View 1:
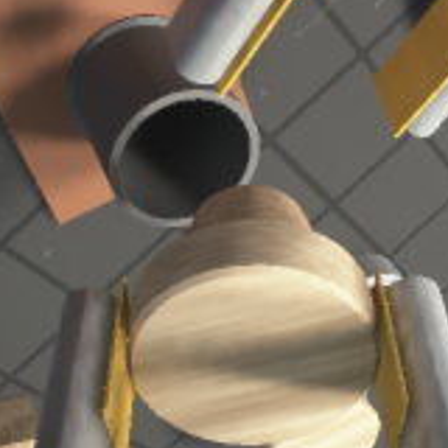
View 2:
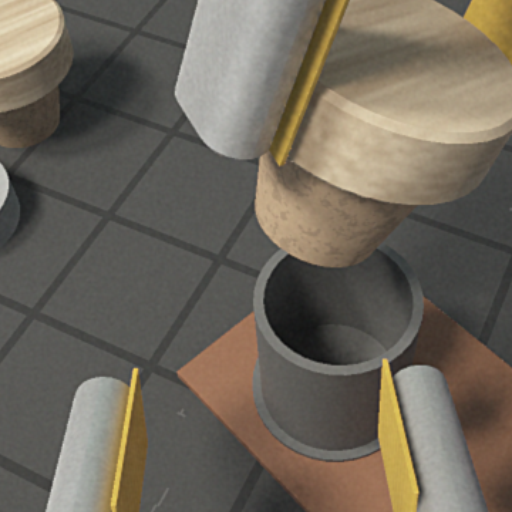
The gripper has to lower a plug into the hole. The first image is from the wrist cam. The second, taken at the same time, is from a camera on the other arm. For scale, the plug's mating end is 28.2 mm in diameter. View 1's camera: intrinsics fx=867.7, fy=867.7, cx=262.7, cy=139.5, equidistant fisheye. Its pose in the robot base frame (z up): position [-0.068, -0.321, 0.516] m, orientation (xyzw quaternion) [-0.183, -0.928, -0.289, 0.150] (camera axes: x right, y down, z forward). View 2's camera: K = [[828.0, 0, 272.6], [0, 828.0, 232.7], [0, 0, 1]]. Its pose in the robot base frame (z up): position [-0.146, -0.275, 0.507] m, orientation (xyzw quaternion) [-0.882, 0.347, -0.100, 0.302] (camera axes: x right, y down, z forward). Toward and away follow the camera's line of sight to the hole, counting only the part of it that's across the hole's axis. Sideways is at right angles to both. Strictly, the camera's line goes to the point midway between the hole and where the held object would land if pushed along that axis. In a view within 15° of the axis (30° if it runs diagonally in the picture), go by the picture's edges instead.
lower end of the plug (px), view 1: (249, 233)
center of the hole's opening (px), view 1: (186, 161)
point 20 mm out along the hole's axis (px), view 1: (220, 215)
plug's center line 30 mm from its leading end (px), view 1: (253, 347)
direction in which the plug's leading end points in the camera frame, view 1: [-0.03, -0.51, 0.86]
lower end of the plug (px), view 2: (316, 219)
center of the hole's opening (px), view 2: (337, 298)
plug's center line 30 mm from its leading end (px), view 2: (384, 71)
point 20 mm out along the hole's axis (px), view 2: (341, 235)
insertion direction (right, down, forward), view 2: [0.03, 0.60, 0.80]
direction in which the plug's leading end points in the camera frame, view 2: [-0.29, 0.69, 0.67]
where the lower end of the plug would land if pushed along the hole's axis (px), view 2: (315, 299)
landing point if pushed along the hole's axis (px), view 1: (204, 165)

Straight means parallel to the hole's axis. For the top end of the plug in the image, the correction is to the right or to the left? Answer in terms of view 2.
left

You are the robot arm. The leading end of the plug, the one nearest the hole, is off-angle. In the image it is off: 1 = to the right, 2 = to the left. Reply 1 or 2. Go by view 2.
2

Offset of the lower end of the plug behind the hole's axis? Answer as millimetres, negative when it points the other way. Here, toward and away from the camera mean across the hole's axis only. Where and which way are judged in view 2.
-0.3

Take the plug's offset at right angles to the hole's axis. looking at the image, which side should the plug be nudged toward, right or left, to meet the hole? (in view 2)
right

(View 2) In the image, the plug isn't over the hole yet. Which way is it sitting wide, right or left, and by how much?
Left, 4.2 mm

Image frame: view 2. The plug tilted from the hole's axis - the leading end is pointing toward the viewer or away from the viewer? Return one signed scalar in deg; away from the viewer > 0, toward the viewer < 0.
-10

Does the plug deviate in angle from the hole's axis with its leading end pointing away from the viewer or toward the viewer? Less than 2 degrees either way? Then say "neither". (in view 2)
toward
